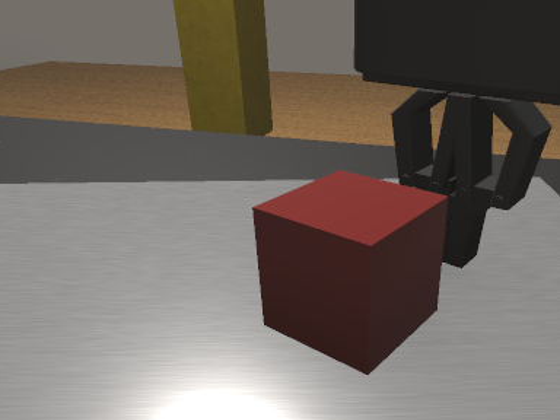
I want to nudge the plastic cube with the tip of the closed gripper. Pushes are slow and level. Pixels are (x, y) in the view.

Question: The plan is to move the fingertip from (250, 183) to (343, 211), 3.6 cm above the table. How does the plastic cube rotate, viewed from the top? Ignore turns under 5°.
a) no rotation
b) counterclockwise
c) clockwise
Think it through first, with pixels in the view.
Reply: In the view, it goes mostly right.
The center of mass is at (352, 263). Projected to the push's height, it's at (352, 235).
The push's line passes above the center of mass.
Pushing right, above the center of mass, turns it clockwise.
Answer: c
